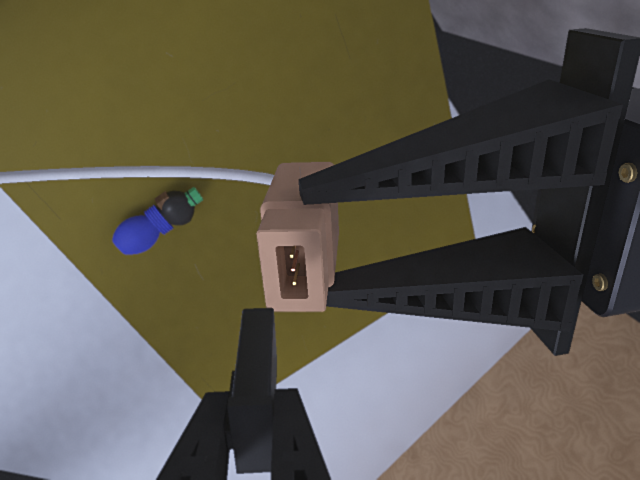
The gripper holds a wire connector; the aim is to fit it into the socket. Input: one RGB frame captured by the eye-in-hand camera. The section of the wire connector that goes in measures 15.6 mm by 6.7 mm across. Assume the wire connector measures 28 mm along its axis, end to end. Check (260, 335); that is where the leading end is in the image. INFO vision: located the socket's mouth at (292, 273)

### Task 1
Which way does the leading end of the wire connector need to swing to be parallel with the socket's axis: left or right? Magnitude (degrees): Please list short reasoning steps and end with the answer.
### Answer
Leading end at (260, 335)
20 mm back along its center line: (255, 405)
If it were straight, that would be at (240, 406)
The difference has a component of 14.3 px right
At about 5.39 px/mm, that's 14.3 / 5.39 = 2.7 mm
Its back end leans asin(2.7 / 20) = 8° that way, so its leading end points left
Answer: 8° right

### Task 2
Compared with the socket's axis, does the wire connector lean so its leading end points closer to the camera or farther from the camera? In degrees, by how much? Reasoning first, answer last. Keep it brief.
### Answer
Leading end at (260, 335)
20 mm back along its center line: (255, 405)
If it were straight, that would be at (240, 406)
The difference has a component of 2.7 px closer to the camera
At about 3.75 px/mm, that's 2.7 / 3.75 = 0.7 mm
Its back end leans asin(0.7 / 20) = 2° that way, so its leading end points farther from the camera
Answer: 2° farther

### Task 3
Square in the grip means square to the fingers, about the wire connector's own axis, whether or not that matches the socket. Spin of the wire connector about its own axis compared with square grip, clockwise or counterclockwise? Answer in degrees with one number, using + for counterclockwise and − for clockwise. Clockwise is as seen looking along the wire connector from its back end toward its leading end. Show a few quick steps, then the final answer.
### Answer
Across its leading end, its midline runs from (245, 336) to (275, 335)
Square in the fingers, that would run from (245, 336) to (275, 335)
So it's rolled about 0°
Answer: 0

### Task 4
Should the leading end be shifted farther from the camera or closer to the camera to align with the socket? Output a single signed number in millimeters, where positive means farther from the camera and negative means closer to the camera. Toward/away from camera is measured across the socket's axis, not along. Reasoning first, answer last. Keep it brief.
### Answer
Leading end at (260, 335), socket at (292, 273)
Gap along the axis ≈ 22.2 mm
Pushed straight in, it lands at (276, 279)
Its miss has a component of 10.3 px farther from the camera
Scale that way ≈ 3.22 px/mm
Offset = 10.3 / 3.22 = 3.2 mm
Answer: -3.2

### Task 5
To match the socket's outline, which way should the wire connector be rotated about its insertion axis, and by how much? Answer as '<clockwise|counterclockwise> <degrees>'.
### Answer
counterclockwise 3

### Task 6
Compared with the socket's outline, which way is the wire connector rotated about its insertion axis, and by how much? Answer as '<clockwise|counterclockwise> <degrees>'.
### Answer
clockwise 3

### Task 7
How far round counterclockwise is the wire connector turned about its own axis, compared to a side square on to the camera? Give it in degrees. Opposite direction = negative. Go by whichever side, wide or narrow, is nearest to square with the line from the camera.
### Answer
7
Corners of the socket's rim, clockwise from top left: (275, 245), (304, 245), (308, 299), (281, 299)
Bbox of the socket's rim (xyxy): [275, 245, 308, 299]
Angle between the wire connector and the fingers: 0°
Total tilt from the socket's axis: 8°
